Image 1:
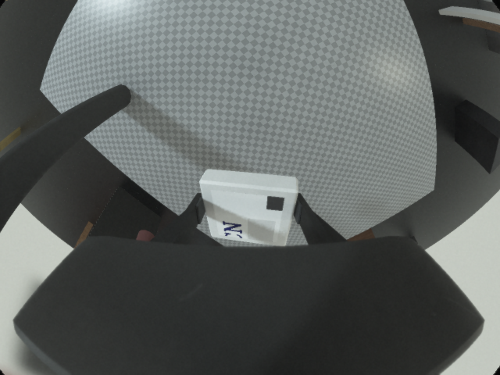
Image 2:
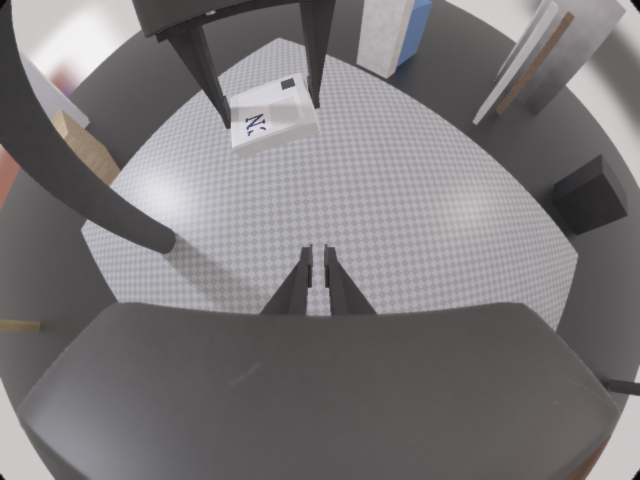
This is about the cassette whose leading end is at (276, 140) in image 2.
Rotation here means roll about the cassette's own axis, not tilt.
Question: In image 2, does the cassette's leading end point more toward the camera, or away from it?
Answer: Toward
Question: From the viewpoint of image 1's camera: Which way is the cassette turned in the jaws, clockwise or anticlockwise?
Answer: Clockwise
